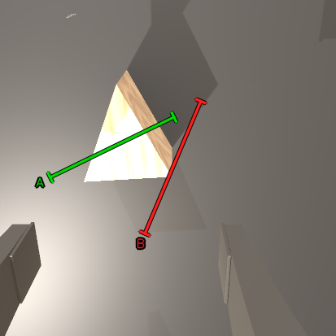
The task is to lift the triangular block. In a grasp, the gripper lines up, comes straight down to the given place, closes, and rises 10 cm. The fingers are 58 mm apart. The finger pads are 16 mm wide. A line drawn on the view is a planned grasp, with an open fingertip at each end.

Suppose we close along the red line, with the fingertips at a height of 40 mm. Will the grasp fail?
Yes.
